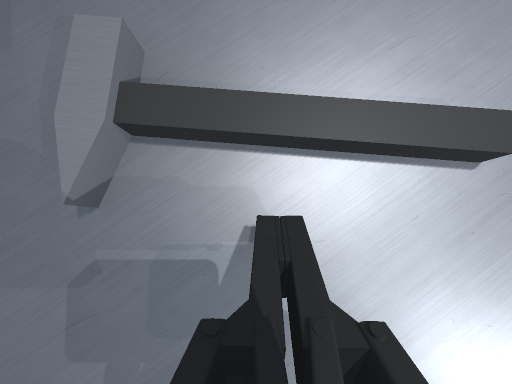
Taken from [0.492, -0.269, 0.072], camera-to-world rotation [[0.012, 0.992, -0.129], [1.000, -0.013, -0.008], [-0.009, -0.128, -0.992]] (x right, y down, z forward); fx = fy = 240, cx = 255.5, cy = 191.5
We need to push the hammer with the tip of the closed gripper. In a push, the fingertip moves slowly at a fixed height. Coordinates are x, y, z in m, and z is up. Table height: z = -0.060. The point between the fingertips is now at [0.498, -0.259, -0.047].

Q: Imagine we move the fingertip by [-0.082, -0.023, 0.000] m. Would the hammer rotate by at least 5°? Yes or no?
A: Yes

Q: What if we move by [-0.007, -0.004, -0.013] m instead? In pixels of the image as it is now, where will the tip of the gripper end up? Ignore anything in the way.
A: [269, 221]
